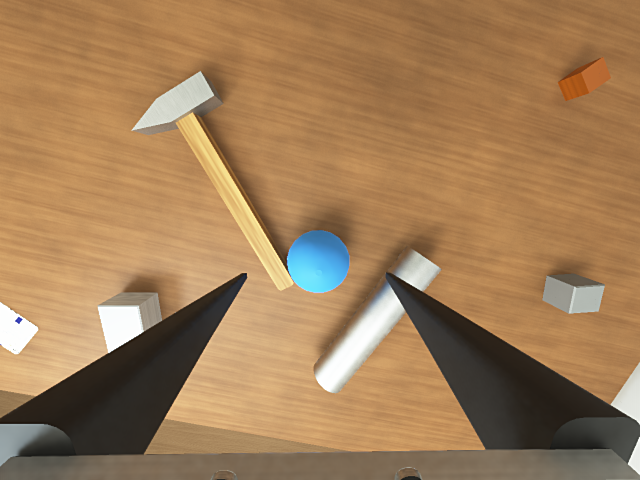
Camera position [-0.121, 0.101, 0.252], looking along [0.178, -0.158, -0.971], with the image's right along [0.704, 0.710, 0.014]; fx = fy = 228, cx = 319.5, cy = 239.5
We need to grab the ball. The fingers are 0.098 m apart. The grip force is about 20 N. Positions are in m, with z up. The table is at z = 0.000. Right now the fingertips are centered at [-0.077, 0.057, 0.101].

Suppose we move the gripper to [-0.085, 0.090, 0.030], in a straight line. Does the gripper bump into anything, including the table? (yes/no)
no

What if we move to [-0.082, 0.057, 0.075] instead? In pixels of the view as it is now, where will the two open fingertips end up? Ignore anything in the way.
[251, 259] and [372, 258]

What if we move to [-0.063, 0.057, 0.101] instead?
[261, 288] and [397, 287]

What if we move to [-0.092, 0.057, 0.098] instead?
[232, 259] and [370, 259]

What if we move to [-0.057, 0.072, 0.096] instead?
[283, 276] and [416, 275]

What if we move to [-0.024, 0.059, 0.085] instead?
[303, 308] and [423, 307]

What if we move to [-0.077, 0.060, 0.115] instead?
[243, 281] and [395, 280]

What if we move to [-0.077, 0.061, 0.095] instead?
[253, 268] and [388, 267]
